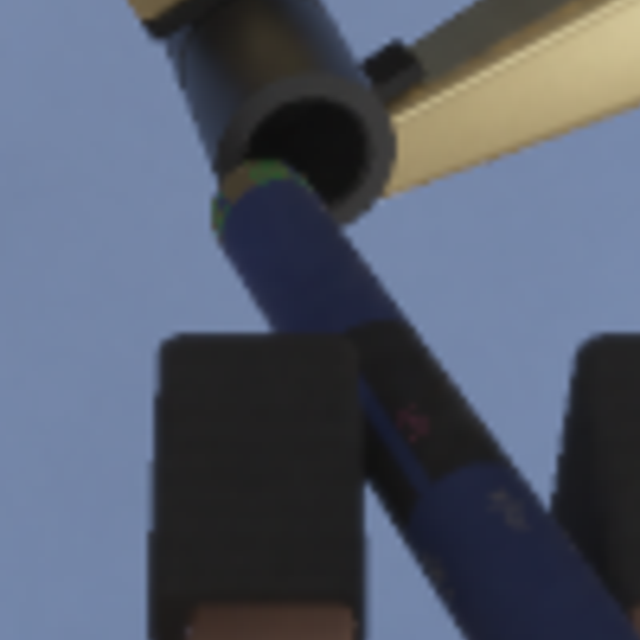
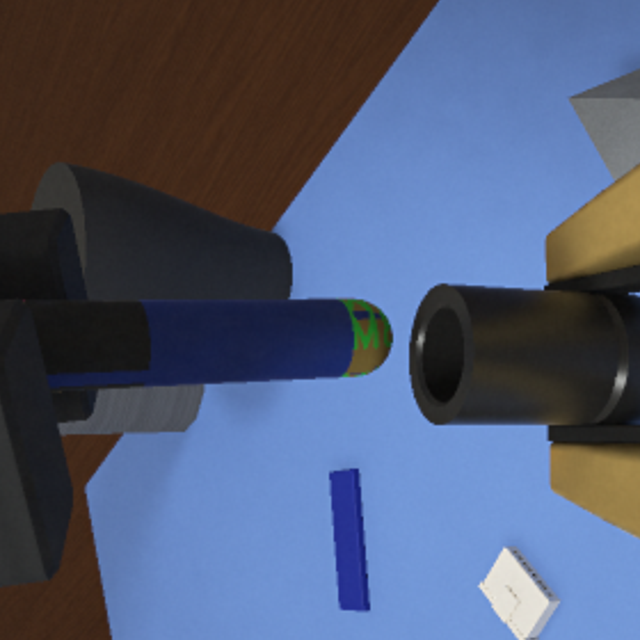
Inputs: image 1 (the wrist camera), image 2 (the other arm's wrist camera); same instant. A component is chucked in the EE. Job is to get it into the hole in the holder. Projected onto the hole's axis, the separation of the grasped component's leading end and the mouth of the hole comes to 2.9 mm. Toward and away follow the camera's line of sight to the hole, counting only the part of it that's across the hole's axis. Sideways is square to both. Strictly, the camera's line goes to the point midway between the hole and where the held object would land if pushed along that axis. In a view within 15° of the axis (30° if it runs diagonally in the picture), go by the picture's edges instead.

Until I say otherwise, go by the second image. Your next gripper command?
Tilt the component's tail end 3° toward the top of the picture and 6° to the far side, pivoting on its tip. Shift the component 1.3 mm toward the bottom of the picture and 4.1 mm to the near side. Then guide it straight in.
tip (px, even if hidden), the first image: (248, 191)
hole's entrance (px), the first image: (306, 158)
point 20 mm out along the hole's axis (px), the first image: (385, 322)
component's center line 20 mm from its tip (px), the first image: (363, 361)
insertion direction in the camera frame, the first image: [-0.19, -0.53, 0.83]
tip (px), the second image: (387, 336)
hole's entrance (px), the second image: (439, 354)
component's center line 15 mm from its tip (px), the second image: (217, 341)
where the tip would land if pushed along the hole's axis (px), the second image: (417, 338)
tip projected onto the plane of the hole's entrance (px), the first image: (239, 170)
